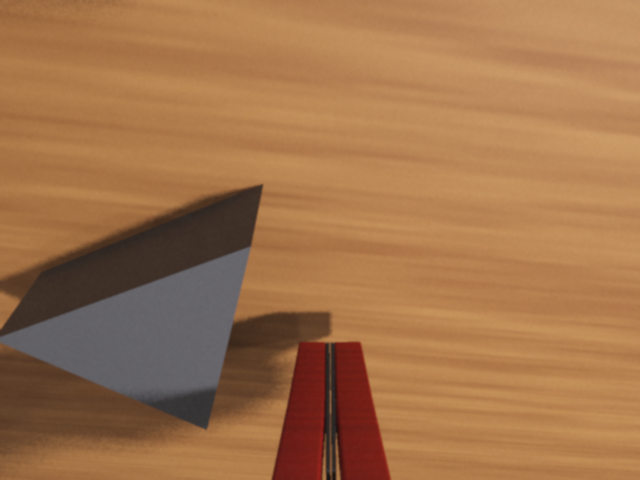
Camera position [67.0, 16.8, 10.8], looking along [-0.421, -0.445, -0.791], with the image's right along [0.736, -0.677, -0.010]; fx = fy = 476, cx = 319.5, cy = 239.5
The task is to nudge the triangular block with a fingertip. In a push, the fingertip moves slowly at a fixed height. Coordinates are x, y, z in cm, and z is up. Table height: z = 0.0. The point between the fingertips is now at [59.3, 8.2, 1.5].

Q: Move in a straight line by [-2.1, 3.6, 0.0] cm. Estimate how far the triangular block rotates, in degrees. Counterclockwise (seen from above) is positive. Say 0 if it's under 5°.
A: 0

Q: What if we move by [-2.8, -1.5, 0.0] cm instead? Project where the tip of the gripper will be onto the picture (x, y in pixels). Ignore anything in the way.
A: [297, 410]

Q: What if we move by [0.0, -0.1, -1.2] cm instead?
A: [332, 327]

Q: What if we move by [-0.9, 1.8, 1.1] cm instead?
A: [262, 370]
